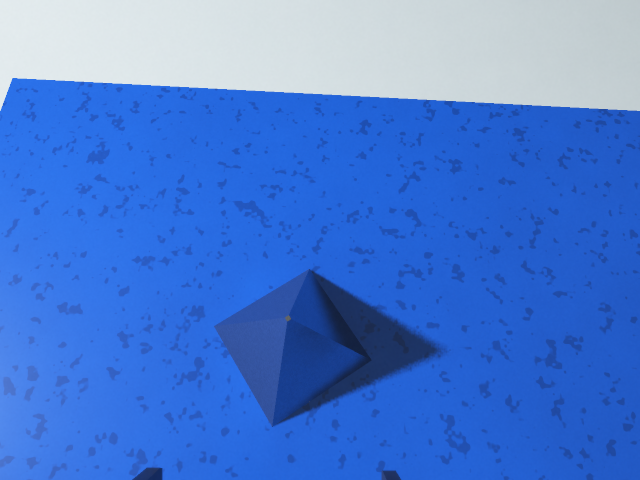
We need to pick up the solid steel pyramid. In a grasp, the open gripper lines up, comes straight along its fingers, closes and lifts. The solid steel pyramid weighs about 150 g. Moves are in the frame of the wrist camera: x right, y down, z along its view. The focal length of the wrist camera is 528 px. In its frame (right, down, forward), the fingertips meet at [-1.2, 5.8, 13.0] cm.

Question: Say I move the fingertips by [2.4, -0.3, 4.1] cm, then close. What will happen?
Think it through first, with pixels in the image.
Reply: Open fingertips: [273, 408] and [439, 411]
Their height above the table: 1.0 cm
Way in: clear.
Between the pads: nothing. They close 0.3 cm short of it.
Answer: The fingers miss it, and close on air.

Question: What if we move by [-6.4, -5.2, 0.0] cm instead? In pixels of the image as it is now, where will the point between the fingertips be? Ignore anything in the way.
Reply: [14, 264]

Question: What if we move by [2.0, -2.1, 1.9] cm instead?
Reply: [347, 373]

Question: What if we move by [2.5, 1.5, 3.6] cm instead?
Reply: [362, 473]

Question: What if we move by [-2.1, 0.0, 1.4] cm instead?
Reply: [198, 453]

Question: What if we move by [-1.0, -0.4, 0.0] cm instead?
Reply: [230, 461]
